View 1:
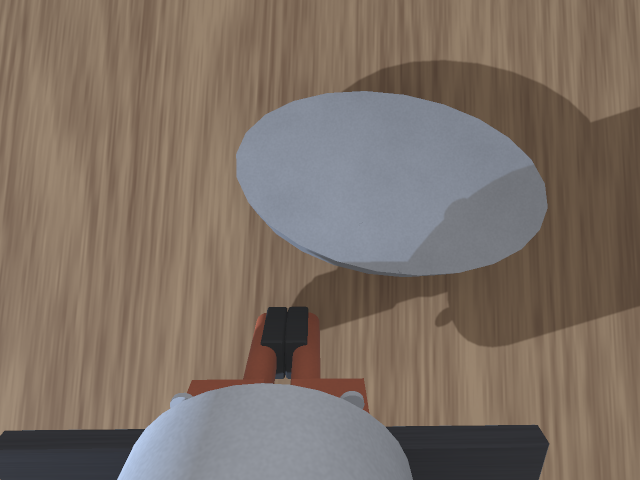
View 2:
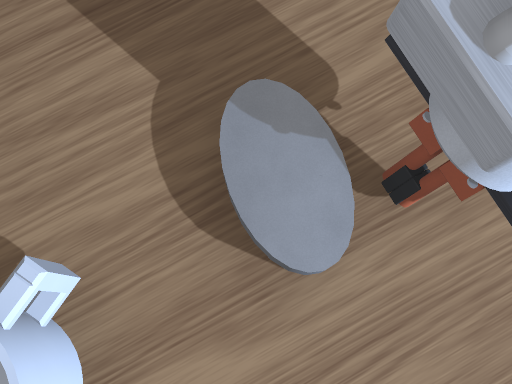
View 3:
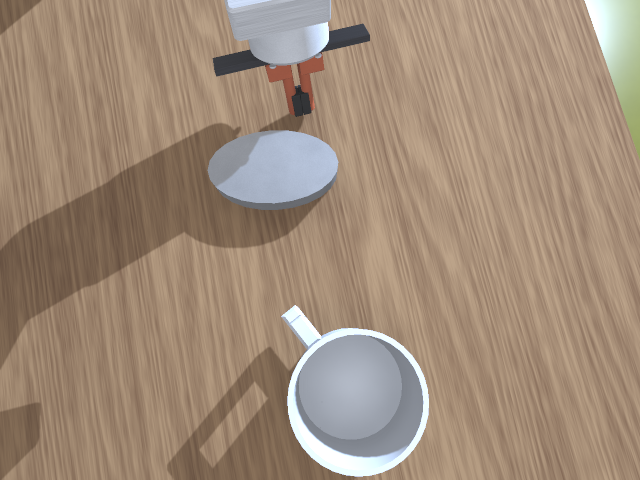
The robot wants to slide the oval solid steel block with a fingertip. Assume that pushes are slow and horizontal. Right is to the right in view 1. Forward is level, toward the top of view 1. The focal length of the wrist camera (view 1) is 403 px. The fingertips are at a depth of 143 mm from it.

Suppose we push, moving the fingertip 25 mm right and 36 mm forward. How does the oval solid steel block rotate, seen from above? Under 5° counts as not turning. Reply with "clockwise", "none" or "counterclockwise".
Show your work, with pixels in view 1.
The push goes from (288, 323) to (358, 224).
In view 1, it goes mostly up.
The center of mass is at (385, 188).
The push's line passes through the center of mass.
Pushing up, through the center of mass, slides it with almost no turn.
Answer: none

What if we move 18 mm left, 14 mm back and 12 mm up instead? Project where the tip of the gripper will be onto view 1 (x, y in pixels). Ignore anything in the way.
(229, 372)

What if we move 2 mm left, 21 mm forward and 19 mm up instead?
(278, 262)

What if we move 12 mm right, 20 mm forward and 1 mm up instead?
(321, 267)

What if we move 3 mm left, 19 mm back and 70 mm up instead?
(241, 469)
